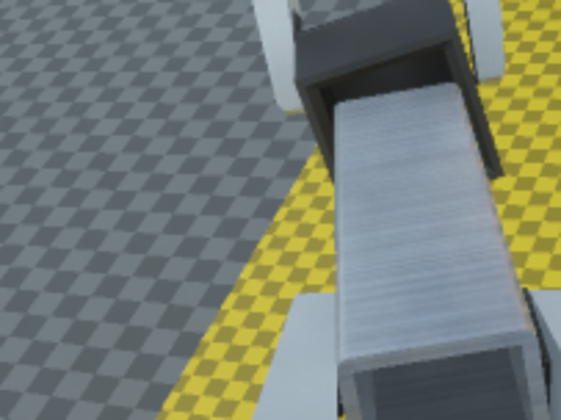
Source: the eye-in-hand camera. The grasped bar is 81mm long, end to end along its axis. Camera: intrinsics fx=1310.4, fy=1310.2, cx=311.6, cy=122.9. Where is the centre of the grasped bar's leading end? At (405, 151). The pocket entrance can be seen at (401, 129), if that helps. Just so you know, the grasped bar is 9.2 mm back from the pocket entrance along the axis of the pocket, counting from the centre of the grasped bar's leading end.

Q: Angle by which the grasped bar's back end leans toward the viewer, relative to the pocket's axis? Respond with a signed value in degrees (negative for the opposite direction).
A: 5

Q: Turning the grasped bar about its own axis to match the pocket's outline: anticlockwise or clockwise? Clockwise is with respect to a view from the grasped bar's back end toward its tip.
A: anticlockwise

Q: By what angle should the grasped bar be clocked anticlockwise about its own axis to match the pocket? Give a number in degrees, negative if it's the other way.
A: 8

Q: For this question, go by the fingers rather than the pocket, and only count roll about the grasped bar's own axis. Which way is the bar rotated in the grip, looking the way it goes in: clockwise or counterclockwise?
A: counterclockwise

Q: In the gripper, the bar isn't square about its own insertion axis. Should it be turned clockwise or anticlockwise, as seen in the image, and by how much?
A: clockwise, 10°
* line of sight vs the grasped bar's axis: 21 deg
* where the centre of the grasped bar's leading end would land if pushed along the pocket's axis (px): (402, 128)
